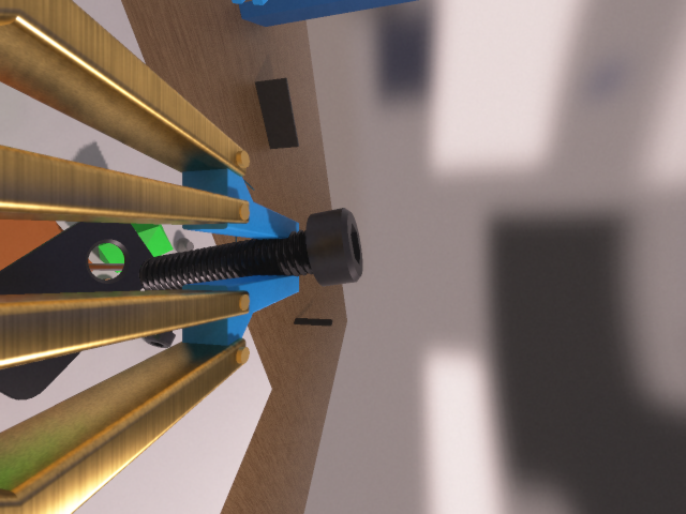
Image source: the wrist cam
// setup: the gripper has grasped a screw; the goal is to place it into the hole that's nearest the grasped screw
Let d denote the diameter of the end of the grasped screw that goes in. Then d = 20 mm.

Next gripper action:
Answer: Tilt the screw's rear end 9° toward the bottom of the picture, pivoting on its tip. Shift the screw 8 mm toward the top of the picture and 12 mm further from the camera. Then slide it straight in.
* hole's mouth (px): (109, 261)
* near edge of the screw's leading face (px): (139, 277)
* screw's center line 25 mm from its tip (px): (200, 269)
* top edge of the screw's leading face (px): (154, 258)
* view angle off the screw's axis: 44°
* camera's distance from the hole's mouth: 20.7 cm
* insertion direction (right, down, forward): [-0.98, 0.00, 0.20]
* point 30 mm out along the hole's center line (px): (155, 261)
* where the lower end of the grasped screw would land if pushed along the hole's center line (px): (86, 275)
